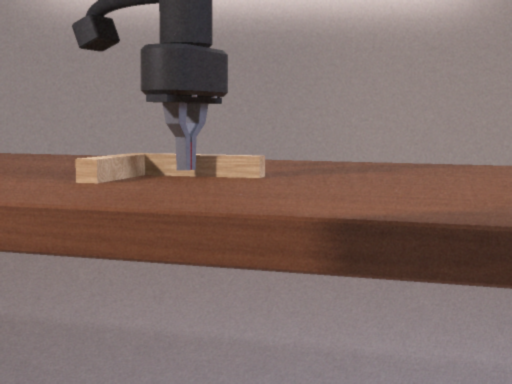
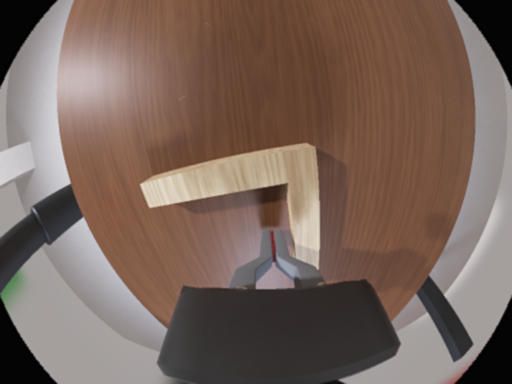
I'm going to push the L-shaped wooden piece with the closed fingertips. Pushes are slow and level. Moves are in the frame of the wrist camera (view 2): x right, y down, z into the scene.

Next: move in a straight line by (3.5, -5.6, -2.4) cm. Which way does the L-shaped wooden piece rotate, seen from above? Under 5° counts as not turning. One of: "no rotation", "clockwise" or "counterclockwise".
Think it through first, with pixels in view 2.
The push goes from (271, 235) to (328, 155).
In view 2, it goes mostly up.
The center of mass is at (266, 210).
The push's line passes right of the center of mass.
Pushing up, right of the center of mass, turns it counterclockwise.
Answer: counterclockwise

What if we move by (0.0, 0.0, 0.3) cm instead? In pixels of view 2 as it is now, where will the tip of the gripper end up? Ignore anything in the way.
(271, 233)

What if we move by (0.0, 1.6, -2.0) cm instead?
(273, 265)
